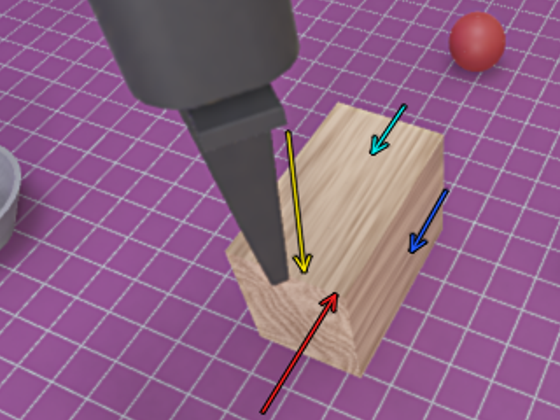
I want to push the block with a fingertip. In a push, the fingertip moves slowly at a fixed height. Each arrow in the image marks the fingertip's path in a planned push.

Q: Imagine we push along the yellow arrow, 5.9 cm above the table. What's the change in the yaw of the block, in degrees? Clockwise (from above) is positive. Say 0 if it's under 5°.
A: -24
